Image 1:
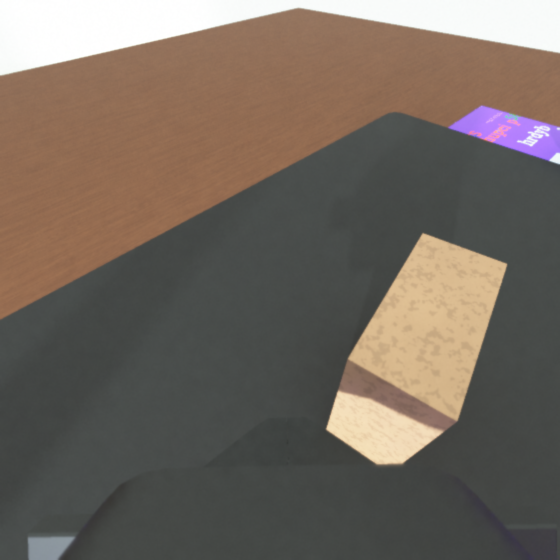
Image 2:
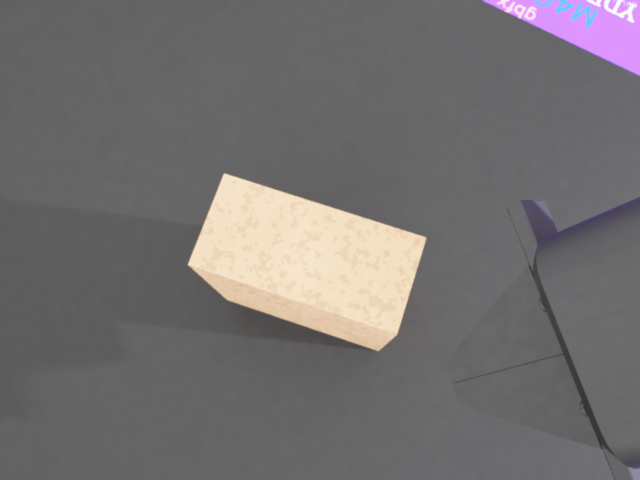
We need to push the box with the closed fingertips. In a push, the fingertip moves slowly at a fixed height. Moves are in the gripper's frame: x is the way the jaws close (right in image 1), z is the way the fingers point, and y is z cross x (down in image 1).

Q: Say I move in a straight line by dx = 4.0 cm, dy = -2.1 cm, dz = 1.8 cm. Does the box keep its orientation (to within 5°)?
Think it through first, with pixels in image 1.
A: The push goes from (287, 433) to (375, 363).
In image 1, it goes mostly right.
The center of mass is at (405, 356). Projected to the push's height, it's at (421, 330).
The push's line passes through the center of mass.
Pushing right, through the center of mass, slides it with almost no turn.
Answer: Yes.

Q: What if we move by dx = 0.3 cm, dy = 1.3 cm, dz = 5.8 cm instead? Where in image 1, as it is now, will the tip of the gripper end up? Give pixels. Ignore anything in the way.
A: (291, 405)

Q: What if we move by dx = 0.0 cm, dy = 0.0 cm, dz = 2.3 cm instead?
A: (287, 409)
